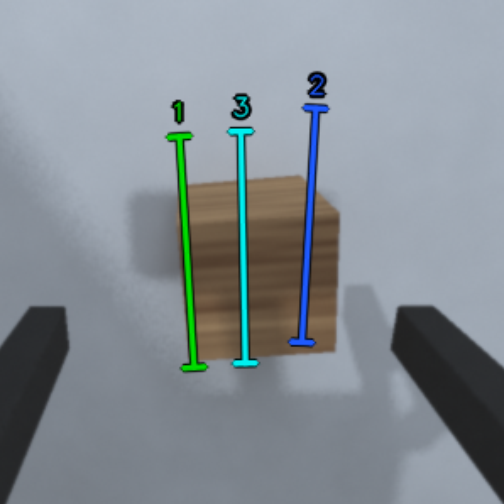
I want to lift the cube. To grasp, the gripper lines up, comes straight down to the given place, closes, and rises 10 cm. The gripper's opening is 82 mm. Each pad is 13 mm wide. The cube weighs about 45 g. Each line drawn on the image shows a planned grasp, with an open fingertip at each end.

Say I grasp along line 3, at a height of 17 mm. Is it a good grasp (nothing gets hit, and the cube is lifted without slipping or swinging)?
Yes
